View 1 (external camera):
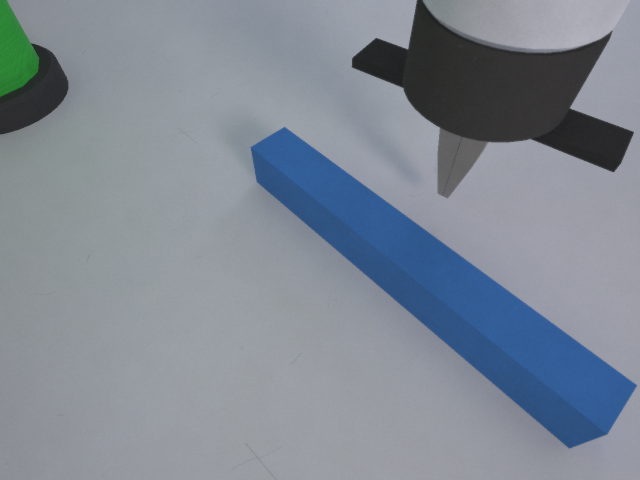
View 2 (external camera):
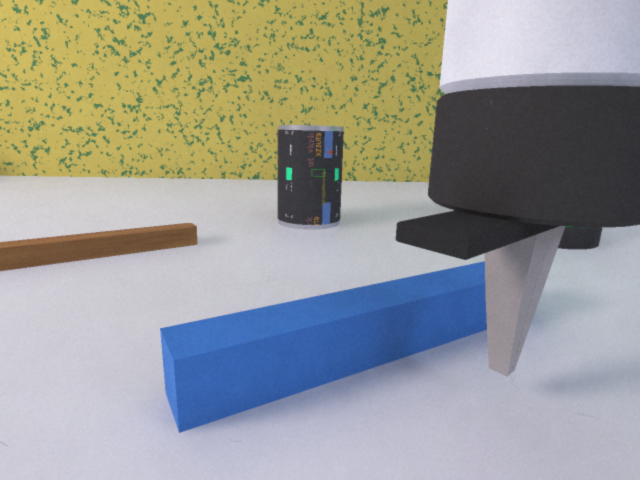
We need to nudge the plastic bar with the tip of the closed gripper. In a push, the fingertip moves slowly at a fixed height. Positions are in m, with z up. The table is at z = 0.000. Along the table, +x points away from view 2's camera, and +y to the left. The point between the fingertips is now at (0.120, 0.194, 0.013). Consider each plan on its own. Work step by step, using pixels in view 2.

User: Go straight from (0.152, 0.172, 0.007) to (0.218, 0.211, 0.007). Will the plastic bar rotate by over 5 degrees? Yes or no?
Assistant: Center of mass: (389, 319)
Path: (517, 344) to (407, 290)
Looking along the push, its line passes 0.048 m right of the center of mass.
Pushing on the right turns it counterclockwise.
Answer: Yes

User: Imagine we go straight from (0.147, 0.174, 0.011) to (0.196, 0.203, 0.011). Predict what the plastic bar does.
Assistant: Center of mass: (389, 319)
Path: (517, 342) to (429, 299)
Looking along the push, its line passes 0.044 m right of the center of mass.
Pushing on the right turns it counterclockwise.
Answer: It slides, and turns counterclockwise by about 15° (seen from above).
